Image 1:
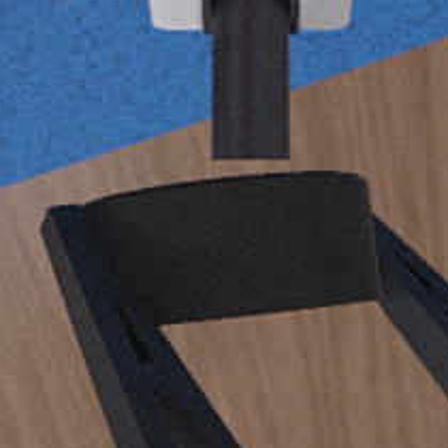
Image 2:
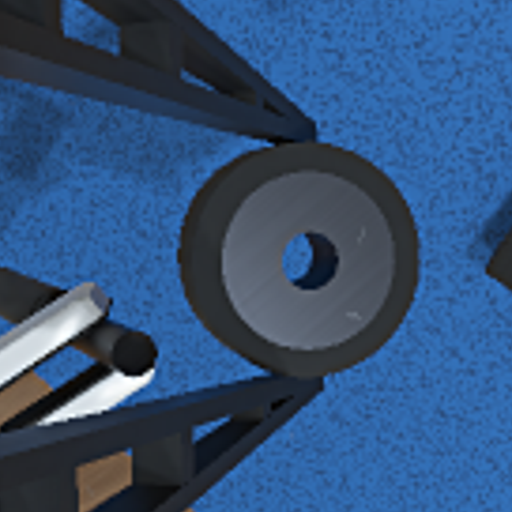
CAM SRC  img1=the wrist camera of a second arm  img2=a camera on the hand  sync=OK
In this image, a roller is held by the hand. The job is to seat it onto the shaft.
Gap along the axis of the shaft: 4.7 mm
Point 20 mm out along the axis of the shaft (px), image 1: (250, 343)
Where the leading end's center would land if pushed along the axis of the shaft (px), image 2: (275, 253)
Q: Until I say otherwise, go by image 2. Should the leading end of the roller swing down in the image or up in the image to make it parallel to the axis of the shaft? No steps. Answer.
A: Down
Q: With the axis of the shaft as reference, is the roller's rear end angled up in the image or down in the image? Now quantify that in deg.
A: 2.9 degrees down
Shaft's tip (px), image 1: (250, 160)
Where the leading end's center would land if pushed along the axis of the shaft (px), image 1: (221, 161)
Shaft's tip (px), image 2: (134, 354)
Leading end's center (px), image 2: (286, 255)
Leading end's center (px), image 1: (221, 195)
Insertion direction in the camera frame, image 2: [-0.49, -0.11, 0.87]
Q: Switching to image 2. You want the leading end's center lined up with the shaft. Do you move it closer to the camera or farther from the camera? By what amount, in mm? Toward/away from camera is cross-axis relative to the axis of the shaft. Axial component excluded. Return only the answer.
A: 21.0 mm closer
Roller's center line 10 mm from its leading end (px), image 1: (229, 267)
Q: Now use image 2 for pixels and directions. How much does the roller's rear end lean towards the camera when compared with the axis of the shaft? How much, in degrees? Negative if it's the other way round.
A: 9.8
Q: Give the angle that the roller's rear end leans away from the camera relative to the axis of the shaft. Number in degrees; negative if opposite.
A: -9.8
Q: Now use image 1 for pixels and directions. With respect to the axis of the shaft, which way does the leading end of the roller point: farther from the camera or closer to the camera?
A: Farther
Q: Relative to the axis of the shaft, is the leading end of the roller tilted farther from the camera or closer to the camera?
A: Farther
